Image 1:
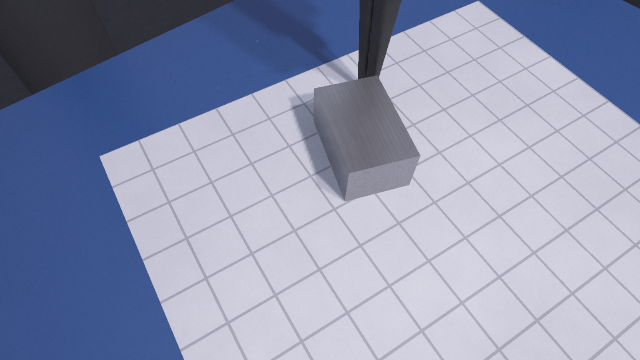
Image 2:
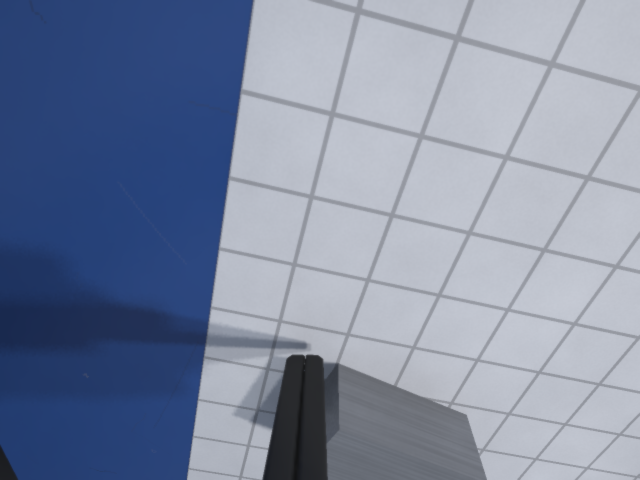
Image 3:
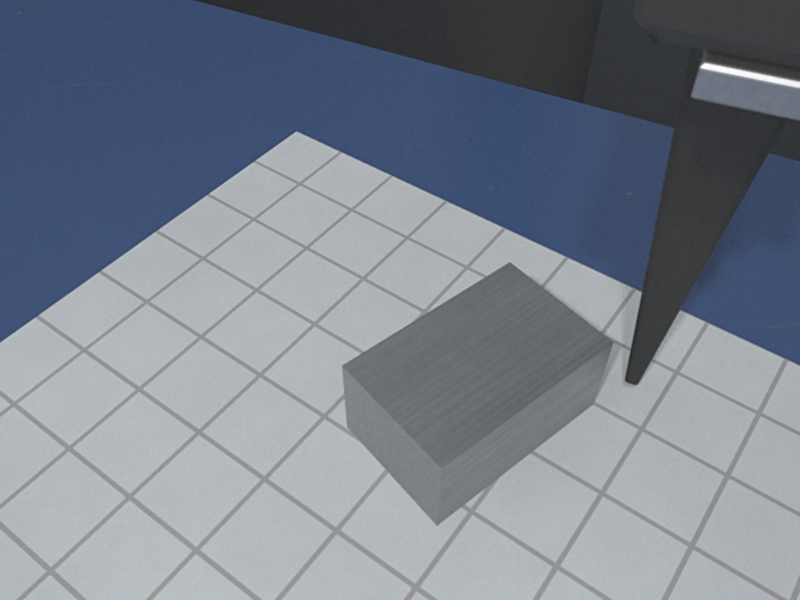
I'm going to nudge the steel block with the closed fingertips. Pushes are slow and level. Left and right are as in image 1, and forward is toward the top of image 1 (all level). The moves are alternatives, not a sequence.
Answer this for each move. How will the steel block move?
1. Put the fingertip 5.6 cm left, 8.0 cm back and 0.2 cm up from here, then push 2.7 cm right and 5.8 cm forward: It slides, and turns clockwise by about 20° (seen from above).
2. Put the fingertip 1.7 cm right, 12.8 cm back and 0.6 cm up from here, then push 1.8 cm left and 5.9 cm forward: It slides along with almost no turn.
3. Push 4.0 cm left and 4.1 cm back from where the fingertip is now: It slides, and turns counterclockwise by about 25° (seen from above).
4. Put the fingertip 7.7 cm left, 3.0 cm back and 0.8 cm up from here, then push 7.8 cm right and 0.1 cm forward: It slides, and turns clockwise by about 45° (seen from above).
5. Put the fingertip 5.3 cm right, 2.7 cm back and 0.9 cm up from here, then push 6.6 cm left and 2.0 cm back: It slides, and turns counterclockwise by about 30° (seen from above).
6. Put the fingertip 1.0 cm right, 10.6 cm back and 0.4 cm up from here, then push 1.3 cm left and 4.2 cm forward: It slides along with almost no turn.
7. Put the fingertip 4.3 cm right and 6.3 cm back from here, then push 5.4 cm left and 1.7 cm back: It slides, and turns clockwise by about 45° (seen from above).
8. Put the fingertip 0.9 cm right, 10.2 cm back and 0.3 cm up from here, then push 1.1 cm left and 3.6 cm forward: It slides along with almost no turn.
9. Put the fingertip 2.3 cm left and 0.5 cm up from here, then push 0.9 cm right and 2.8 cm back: It slides along with almost no turn.
